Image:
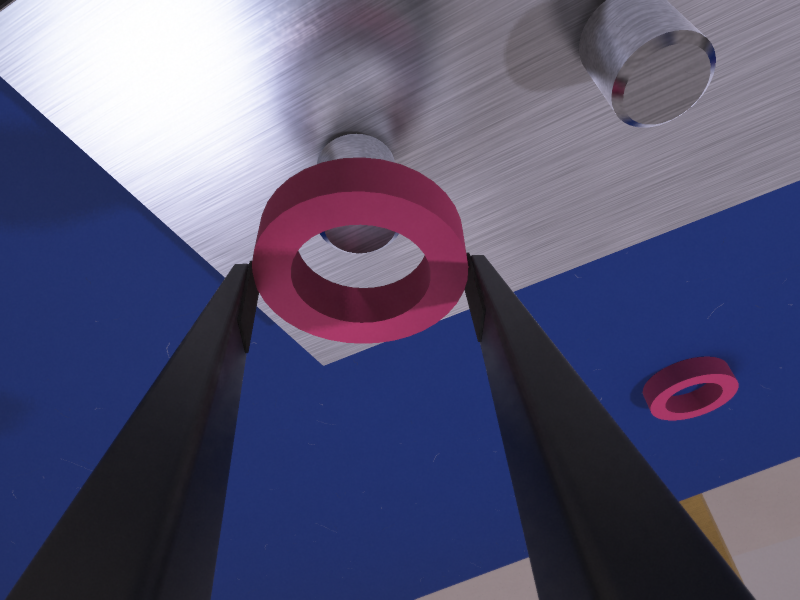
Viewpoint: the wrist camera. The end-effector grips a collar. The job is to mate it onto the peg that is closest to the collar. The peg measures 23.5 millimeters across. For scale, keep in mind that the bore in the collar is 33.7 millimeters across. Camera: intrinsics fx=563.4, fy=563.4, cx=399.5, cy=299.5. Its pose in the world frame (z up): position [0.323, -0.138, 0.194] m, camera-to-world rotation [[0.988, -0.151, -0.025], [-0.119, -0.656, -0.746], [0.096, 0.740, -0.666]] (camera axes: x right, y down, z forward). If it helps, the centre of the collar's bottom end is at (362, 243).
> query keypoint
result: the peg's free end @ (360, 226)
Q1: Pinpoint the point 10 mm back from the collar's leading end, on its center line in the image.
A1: (361, 270)

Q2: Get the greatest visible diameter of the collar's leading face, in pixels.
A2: 203 px

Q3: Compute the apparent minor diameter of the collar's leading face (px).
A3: 151 px

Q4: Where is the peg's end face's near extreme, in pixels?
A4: (358, 197)

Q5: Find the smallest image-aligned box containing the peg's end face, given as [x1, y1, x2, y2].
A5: [324, 197, 396, 253]

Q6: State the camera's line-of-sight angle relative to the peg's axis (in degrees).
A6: 40.5 degrees

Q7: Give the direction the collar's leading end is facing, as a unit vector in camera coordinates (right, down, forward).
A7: [-0.02, -0.74, 0.67]

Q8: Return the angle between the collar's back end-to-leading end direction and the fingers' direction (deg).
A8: 8.3 degrees

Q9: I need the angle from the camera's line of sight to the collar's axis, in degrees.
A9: 42.3 degrees

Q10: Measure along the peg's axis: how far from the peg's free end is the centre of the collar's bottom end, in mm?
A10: 8.1 mm

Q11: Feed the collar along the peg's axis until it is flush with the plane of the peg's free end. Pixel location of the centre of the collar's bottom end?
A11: (360, 222)

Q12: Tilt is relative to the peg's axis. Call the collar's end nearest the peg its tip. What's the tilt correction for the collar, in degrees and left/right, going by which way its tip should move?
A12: 4.2° left

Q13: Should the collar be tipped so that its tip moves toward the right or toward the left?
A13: Its tip should move toward the left.

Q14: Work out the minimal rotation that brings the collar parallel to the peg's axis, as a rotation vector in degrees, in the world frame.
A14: [1, 4, 0]

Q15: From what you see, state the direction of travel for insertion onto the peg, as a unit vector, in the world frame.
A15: [0.00, 0.00, -1.00]

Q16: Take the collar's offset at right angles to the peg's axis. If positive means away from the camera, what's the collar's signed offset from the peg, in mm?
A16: -1.5 mm

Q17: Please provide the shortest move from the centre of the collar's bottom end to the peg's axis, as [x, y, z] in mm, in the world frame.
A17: [-0.3, -1.4, 0.0]
